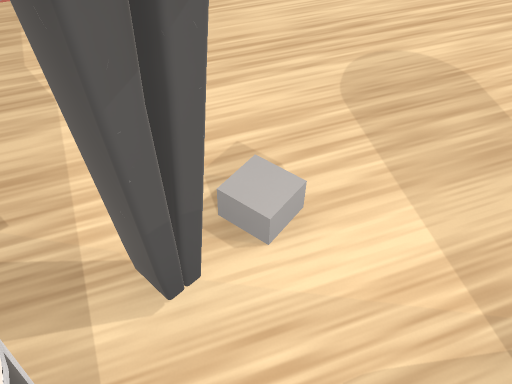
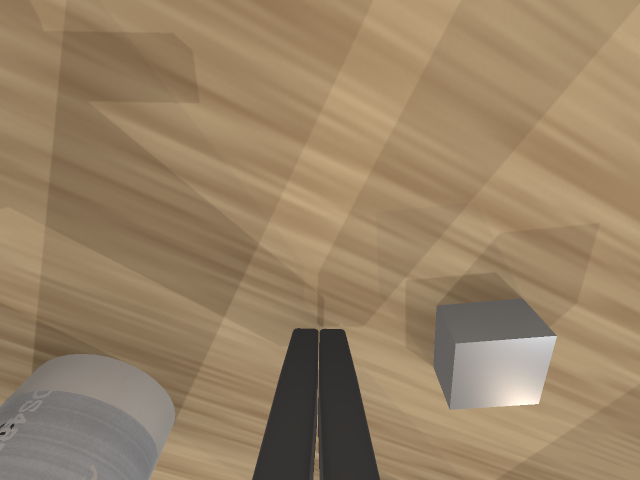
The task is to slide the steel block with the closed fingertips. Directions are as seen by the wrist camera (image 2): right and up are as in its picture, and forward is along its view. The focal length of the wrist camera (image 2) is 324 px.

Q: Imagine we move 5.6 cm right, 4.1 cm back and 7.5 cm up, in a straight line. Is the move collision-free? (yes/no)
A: yes

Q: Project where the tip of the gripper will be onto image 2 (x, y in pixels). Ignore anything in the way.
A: [630, 19]

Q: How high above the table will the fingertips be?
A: 1.3 cm

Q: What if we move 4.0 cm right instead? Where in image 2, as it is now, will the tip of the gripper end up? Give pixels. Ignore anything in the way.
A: [447, 355]

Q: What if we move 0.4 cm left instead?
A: [306, 355]

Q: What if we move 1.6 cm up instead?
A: [318, 304]
